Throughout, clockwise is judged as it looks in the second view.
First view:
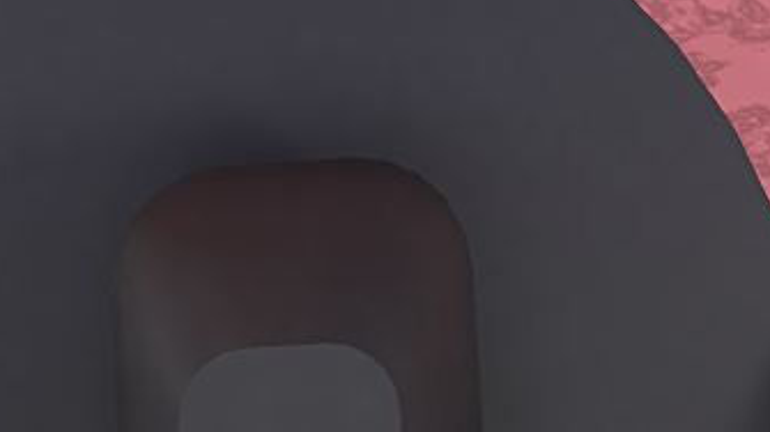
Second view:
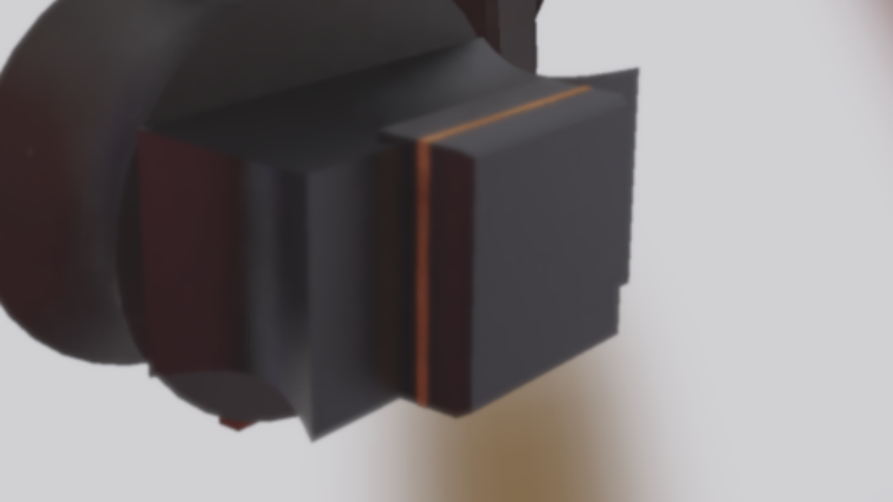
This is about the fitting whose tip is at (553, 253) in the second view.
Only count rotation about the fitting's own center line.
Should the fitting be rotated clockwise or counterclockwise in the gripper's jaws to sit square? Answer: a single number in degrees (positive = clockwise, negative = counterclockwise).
-4
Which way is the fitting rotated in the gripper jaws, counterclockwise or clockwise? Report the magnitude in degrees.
Clockwise, 4 degrees
